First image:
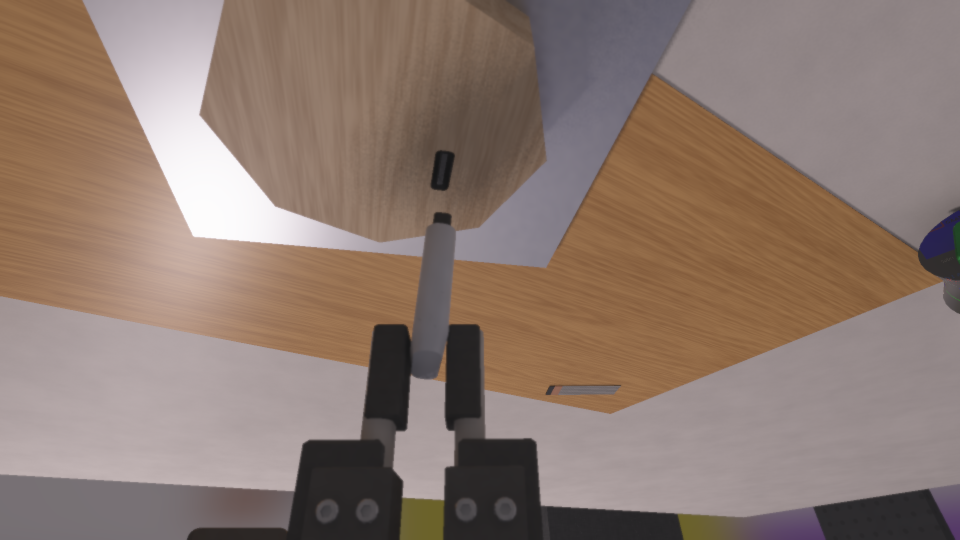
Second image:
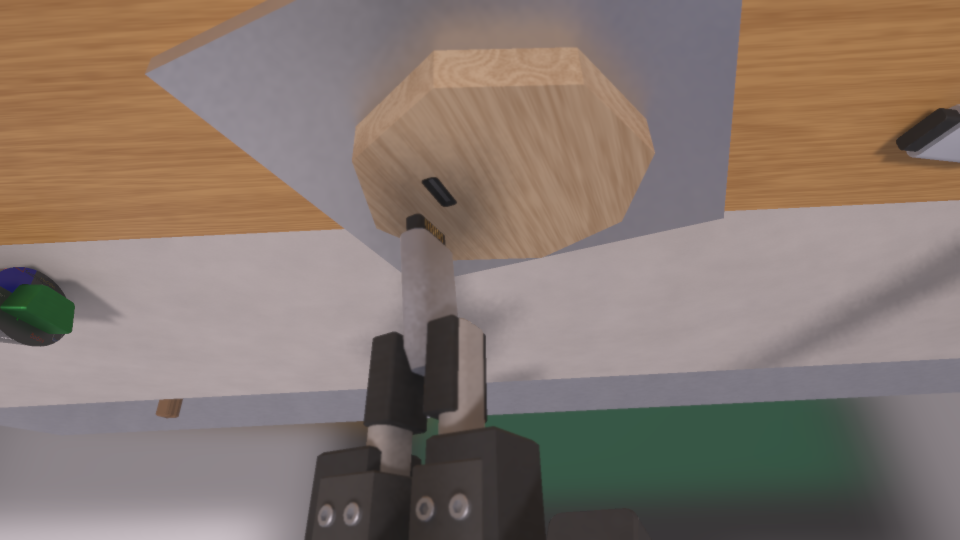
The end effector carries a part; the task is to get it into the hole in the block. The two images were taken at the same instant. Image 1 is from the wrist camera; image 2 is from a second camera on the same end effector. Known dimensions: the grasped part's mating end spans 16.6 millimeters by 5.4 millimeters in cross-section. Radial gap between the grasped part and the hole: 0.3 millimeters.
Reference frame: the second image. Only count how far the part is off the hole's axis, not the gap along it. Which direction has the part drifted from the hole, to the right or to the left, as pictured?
It has drifted to the left.
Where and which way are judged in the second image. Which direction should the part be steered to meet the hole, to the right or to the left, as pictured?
It should be steered to the right.
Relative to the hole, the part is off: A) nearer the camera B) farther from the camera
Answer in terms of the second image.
A
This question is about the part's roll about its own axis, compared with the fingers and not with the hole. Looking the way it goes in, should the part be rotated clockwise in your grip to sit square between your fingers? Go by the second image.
No
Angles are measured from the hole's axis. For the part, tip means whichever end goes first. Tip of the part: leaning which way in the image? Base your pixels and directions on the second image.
Left
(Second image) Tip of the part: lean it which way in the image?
Right
